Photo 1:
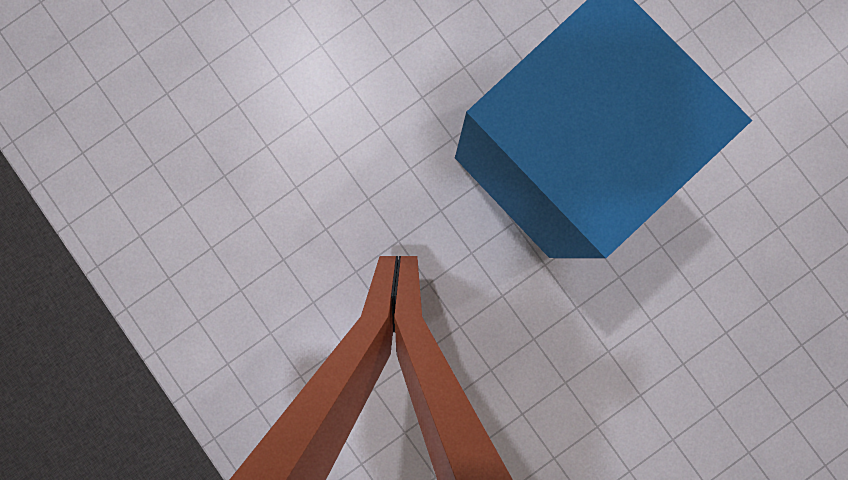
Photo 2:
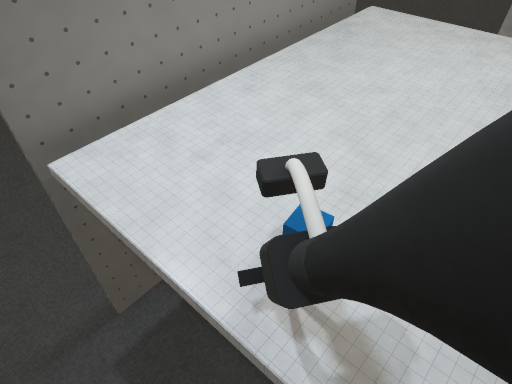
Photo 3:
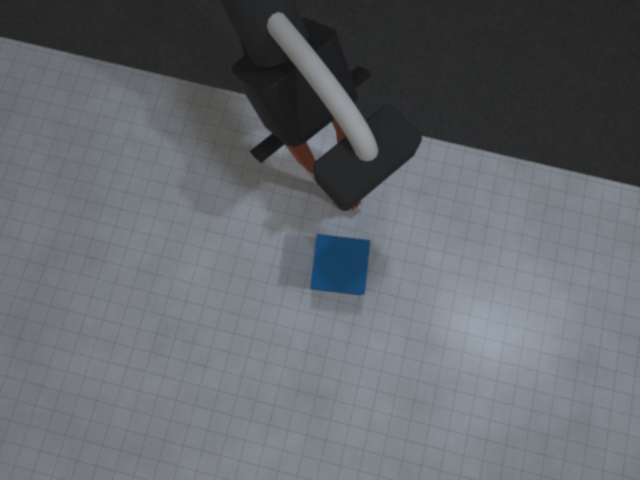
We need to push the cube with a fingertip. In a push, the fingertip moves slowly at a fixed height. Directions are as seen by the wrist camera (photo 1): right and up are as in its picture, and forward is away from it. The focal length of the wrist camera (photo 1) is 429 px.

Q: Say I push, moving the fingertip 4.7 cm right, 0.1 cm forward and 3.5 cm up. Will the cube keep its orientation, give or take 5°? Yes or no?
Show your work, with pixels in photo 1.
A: The push goes from (399, 273) to (540, 167).
In photo 1, it goes mostly right.
The center of mass is at (574, 142). Projected to the push's height, it's at (561, 153).
The push's line passes through the center of mass.
Pushing right, through the center of mass, slides it with almost no turn.
Answer: Yes

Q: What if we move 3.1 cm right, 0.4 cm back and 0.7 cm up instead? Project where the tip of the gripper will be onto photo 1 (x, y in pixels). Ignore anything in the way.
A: (494, 252)
